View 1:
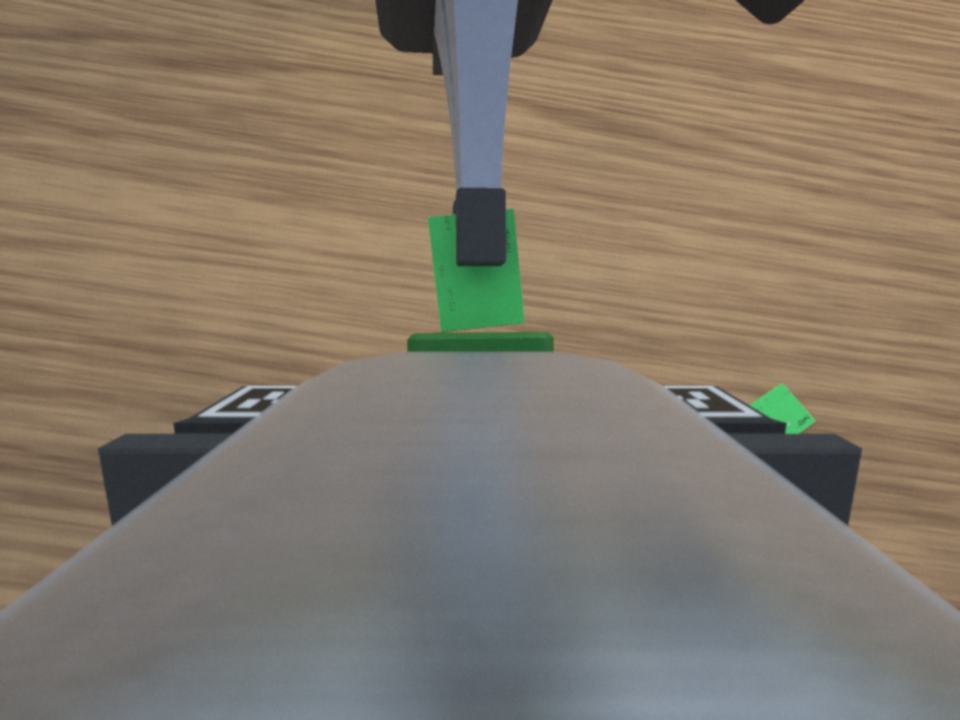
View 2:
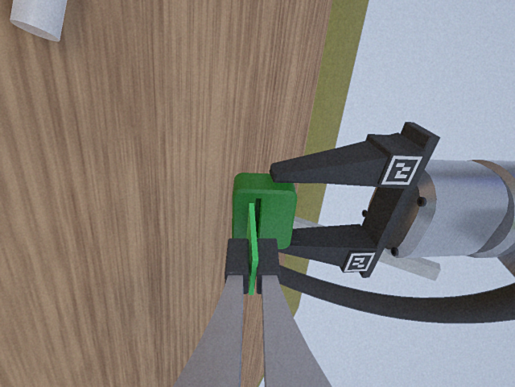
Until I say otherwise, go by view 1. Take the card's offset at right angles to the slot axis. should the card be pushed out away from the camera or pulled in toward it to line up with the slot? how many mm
pulled in toward the camera, 3.5 mm
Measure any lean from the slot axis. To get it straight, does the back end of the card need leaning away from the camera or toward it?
Away from the camera
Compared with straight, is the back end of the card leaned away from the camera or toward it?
Toward the camera
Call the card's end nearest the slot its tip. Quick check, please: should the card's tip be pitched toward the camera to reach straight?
Yes
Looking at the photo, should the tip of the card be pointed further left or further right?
It should be pointed further left.
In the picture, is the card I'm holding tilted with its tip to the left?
No
